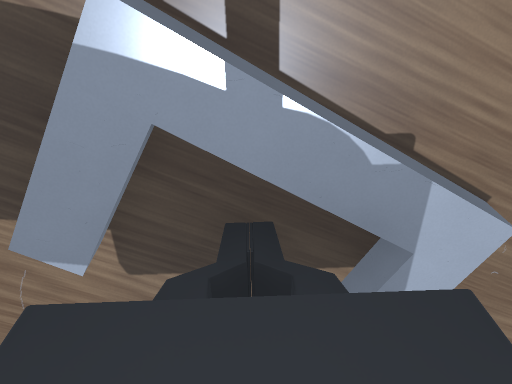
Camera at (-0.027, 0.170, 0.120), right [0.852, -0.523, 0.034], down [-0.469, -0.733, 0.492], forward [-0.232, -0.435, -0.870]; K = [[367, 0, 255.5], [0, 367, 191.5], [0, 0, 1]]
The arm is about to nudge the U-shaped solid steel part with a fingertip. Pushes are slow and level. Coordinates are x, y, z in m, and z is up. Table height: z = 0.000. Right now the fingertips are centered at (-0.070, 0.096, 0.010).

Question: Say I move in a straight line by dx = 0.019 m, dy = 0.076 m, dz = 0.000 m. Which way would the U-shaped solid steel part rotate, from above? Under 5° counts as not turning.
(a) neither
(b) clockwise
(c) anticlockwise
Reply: b
